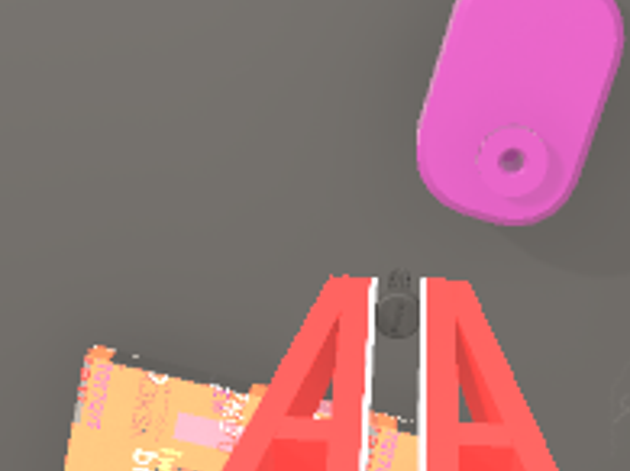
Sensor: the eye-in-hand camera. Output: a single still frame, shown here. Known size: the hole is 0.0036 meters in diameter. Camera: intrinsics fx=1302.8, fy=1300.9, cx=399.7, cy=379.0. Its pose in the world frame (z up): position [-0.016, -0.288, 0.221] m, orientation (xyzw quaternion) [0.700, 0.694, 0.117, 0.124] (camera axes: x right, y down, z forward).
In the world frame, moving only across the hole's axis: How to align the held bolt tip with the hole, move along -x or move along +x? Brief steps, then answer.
Move right ≈ 17.5 mm, along [0.01, 1.00, 0.00]
Move toward the bottom of the picture ≈ -8.7 mm, along [1.00, -0.01, 0.00]
x: 17.5 × 0.01 + -8.7 × 1.0 = -8.5 mm
Final answer: -x

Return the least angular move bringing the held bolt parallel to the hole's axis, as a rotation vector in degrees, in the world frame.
[0, 0, 0]

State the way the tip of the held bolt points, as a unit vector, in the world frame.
[0.00, 0.00, -1.00]

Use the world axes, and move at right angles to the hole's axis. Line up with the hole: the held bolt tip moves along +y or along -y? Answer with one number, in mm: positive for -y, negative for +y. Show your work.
Move right ≈ 17.5 mm, along [0.01, 1.00, 0.00]
Move toward the bottom of the picture ≈ -8.7 mm, along [1.00, -0.01, 0.00]
y: 17.5 × 1.0 + -8.7 × -0.01 = 17.6 mm
Final answer: -17.6

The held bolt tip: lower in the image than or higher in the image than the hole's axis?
lower

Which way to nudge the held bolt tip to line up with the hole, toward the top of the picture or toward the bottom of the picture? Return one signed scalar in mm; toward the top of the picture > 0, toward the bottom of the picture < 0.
8.7
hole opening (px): [513, 162]
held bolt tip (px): [398, 277]
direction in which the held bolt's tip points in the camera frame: [0.01, -0.34, 0.94]
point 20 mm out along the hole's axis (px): [523, 187]
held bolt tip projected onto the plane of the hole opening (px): [401, 216]
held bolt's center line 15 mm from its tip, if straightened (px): [397, 310]
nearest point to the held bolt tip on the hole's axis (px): [533, 213]
